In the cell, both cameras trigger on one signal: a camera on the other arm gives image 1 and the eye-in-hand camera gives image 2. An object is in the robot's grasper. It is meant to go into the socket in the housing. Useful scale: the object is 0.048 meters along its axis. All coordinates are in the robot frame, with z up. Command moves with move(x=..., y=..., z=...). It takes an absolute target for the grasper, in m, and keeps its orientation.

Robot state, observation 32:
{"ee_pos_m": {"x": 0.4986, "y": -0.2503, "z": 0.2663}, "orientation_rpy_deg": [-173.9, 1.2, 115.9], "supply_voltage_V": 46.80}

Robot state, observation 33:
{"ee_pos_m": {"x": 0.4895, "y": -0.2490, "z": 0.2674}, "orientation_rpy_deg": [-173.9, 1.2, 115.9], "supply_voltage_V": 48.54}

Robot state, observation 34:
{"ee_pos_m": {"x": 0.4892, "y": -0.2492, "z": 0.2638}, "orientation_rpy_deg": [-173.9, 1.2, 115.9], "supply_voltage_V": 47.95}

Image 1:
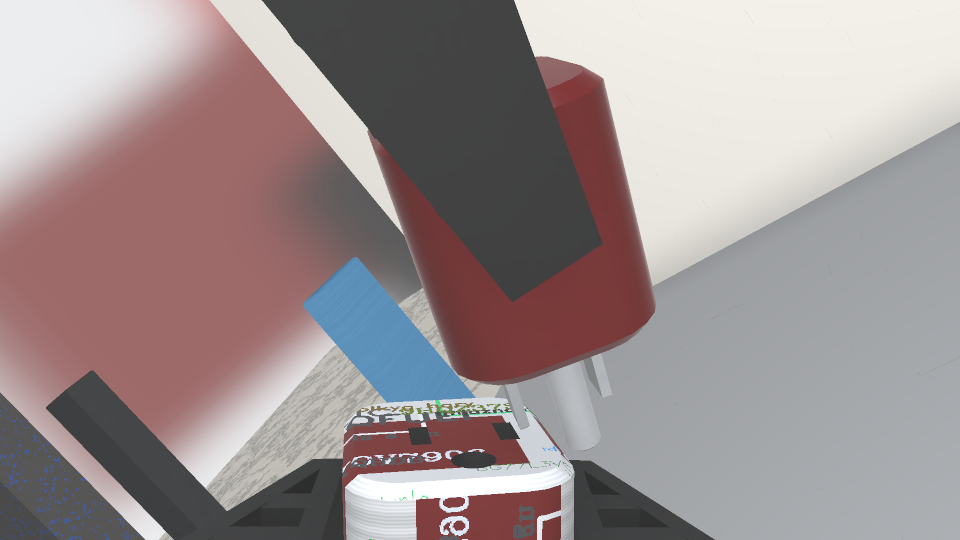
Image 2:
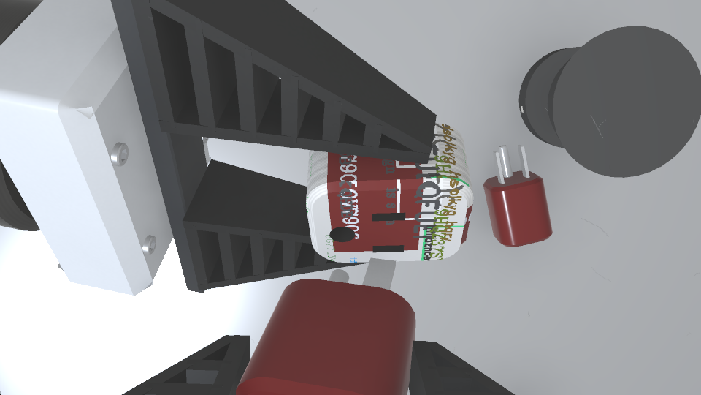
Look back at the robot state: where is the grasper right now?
{"x": 0.4892, "y": -0.2492, "z": 0.2638}
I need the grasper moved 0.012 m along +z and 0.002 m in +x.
move(x=0.4912, y=-0.2492, z=0.2758)
